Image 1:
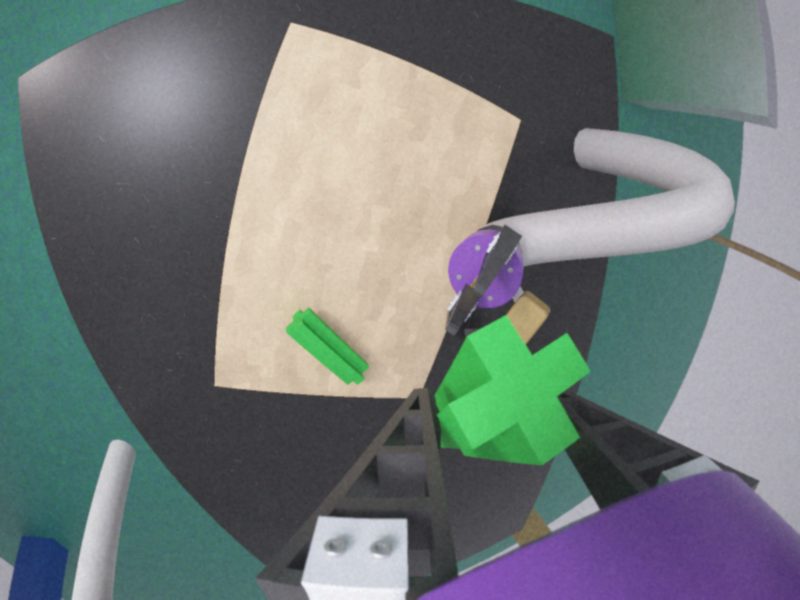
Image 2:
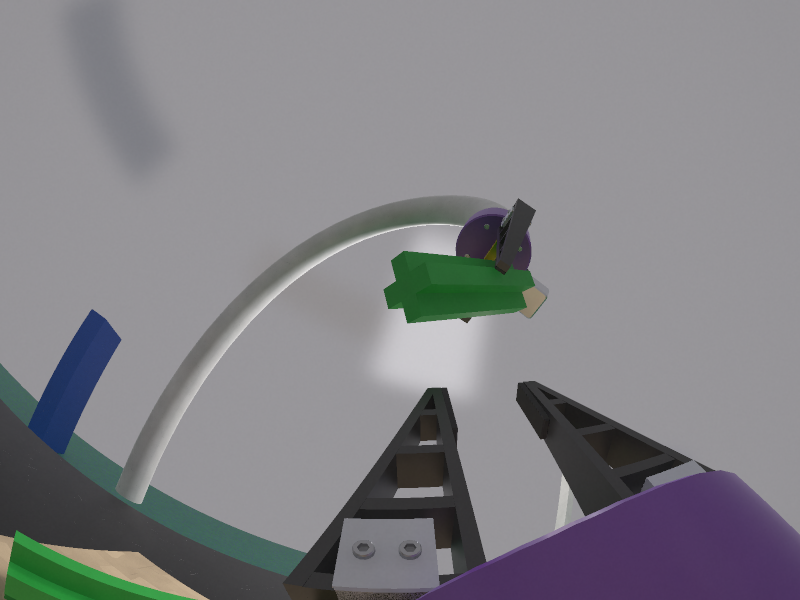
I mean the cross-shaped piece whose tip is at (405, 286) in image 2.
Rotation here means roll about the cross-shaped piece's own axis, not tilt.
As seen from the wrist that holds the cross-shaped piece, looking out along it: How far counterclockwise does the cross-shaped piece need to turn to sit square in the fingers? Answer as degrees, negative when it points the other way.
-26
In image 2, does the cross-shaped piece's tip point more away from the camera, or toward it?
toward
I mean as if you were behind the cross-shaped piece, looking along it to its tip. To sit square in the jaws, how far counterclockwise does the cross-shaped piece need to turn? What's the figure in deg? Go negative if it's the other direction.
-26
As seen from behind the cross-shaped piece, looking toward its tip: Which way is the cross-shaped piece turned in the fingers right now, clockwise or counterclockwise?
counterclockwise
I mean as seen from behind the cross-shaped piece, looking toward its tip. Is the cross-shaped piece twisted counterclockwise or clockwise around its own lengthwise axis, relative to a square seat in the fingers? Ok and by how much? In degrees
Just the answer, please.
counterclockwise, 26°
